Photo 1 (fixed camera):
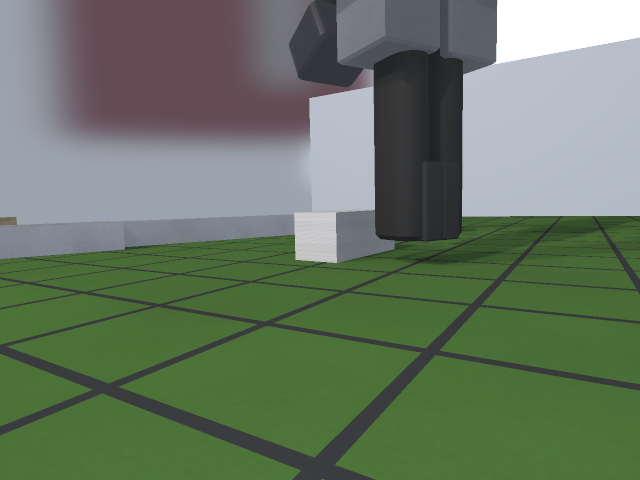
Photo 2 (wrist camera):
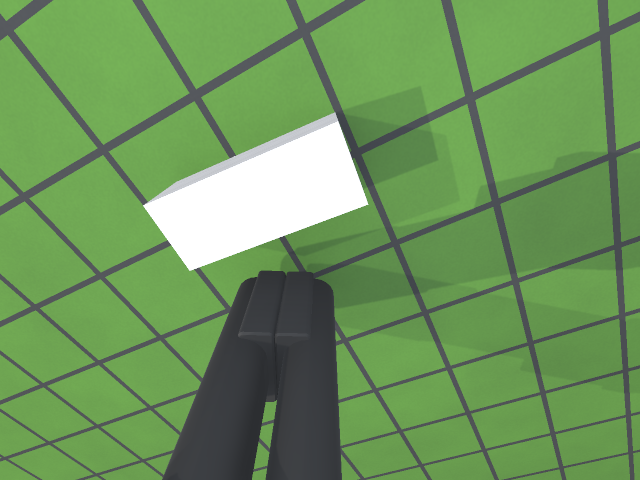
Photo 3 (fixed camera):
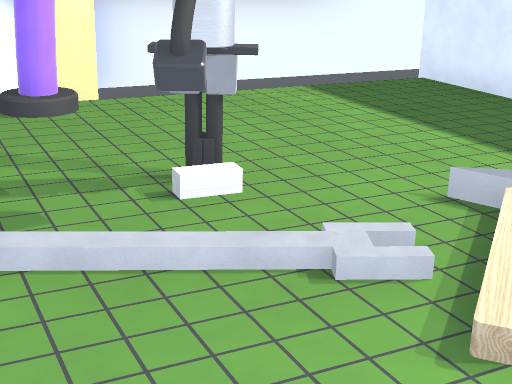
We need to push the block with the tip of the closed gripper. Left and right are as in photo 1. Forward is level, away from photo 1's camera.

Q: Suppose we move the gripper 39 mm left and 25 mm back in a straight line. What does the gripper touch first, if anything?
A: Nothing
